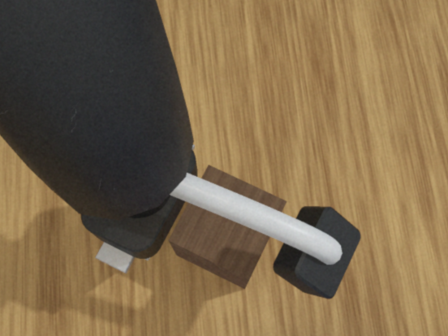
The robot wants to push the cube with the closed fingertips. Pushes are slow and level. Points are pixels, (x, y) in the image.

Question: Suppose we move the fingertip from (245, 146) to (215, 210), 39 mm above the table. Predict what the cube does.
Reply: It slides, and turns counterclockwise by about 10° (seen from above).
